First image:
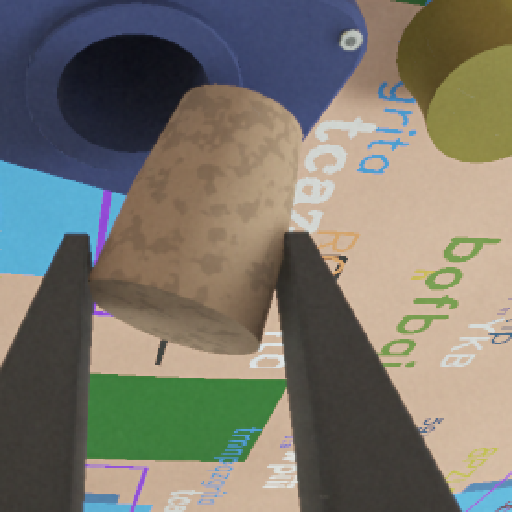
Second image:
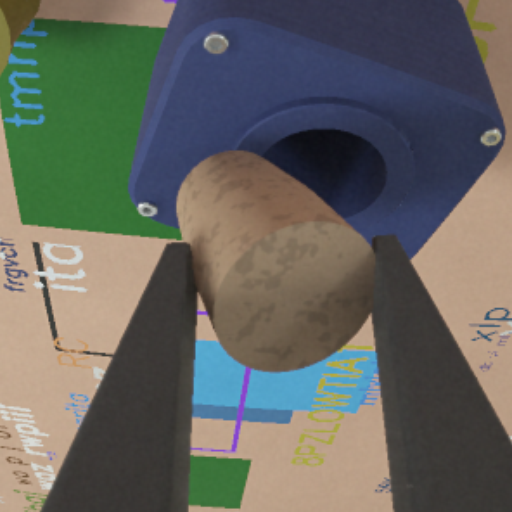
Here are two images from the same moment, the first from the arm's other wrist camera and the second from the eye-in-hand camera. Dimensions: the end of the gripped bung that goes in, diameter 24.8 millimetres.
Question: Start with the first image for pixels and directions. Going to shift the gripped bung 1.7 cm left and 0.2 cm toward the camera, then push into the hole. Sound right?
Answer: Not yet. Swing the gripped bung's tail end 23° right and 17° toward the camera, pivoting on its leading end. Then make that move, and push it straight in.
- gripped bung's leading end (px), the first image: x=241, y=123
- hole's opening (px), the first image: x=133, y=96
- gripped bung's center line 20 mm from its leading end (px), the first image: x=202, y=233
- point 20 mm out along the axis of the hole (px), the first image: x=134, y=184
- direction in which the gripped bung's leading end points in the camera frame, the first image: [0.33, -0.83, 0.45]
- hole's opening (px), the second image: x=321, y=178
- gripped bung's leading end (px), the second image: x=230, y=201
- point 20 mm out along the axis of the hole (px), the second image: x=325, y=260
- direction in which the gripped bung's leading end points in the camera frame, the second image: [-0.34, -0.37, 0.86]
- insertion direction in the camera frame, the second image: [0.01, -0.68, 0.73]
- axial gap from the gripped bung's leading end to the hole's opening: 0.6 cm
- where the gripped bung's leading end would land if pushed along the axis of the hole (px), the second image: x=231, y=177
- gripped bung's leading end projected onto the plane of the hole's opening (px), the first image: x=236, y=97

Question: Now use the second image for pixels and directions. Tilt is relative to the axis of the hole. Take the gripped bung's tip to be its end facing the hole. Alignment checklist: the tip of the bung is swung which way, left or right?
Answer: left
